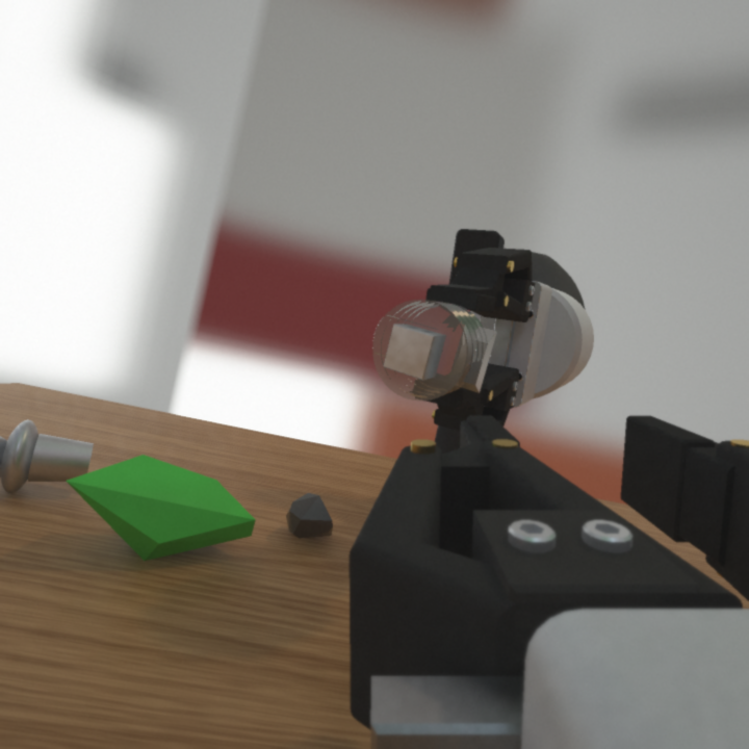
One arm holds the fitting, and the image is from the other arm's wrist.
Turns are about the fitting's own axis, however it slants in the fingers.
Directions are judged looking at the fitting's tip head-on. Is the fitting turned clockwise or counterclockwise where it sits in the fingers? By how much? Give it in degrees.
7° clockwise
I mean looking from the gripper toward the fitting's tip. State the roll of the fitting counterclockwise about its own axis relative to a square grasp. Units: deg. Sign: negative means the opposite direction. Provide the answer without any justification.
+7
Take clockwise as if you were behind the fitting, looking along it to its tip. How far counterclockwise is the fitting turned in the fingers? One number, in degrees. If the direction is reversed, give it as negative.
+7
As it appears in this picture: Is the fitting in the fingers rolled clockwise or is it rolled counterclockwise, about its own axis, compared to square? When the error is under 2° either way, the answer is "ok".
Clockwise
